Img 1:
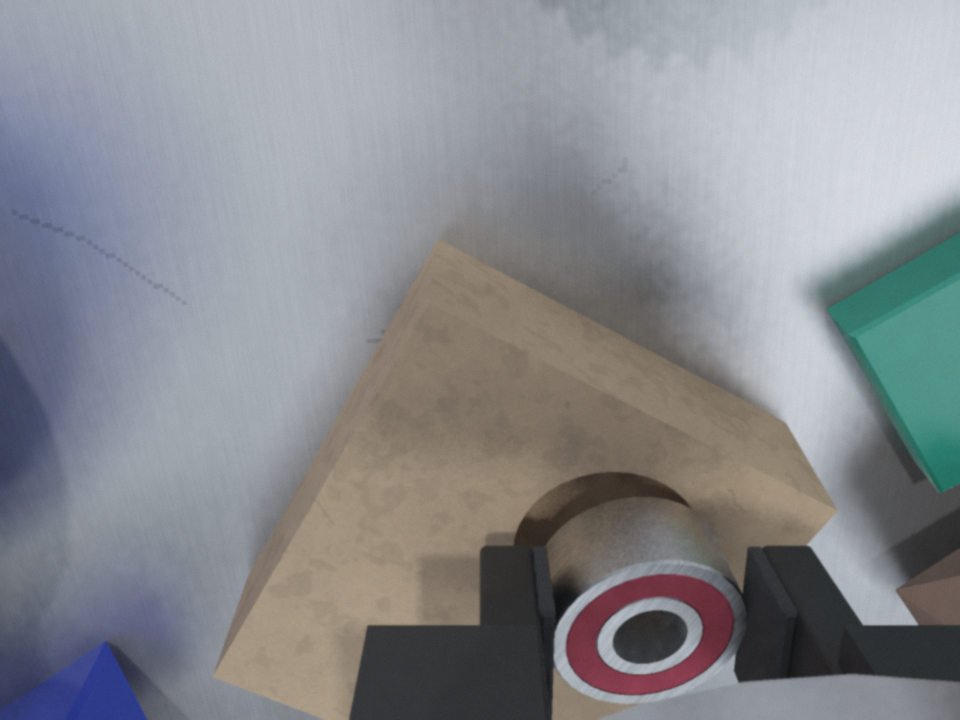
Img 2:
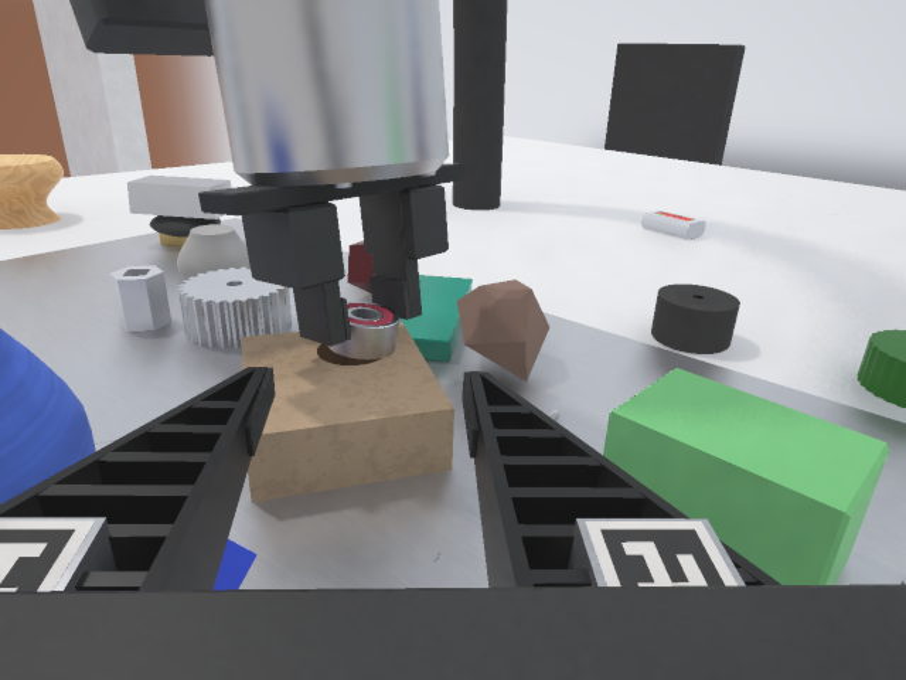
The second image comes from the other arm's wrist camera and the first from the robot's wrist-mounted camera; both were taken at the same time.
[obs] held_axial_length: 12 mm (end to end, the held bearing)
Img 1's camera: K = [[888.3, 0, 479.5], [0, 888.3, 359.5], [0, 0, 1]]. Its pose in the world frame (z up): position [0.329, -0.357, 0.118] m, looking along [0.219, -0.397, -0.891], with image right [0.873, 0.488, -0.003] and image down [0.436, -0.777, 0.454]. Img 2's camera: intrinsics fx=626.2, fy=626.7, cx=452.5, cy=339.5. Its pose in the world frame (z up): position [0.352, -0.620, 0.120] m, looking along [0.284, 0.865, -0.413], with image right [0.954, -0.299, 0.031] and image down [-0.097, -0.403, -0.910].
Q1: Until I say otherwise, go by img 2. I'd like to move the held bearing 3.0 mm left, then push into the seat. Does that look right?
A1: Not yet. Swing the held bearing's rear end 7 deg left, pivoting on its leading end. Then make that move, and push it straight in.

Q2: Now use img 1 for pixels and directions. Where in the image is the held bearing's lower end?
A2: (626, 569)

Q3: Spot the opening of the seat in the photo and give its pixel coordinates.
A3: (607, 550)

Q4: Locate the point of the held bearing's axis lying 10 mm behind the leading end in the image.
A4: (646, 626)

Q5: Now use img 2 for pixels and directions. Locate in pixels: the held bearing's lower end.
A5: (361, 344)

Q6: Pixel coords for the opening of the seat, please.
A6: (353, 349)

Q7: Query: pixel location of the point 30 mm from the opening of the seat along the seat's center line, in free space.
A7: (350, 269)

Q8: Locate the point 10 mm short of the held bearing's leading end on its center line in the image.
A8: (364, 318)

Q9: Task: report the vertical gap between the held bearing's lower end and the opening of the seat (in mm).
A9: 1.8 mm

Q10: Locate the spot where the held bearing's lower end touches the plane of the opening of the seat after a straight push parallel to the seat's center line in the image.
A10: (361, 349)

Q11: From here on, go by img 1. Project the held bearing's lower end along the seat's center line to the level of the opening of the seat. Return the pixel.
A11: (624, 560)
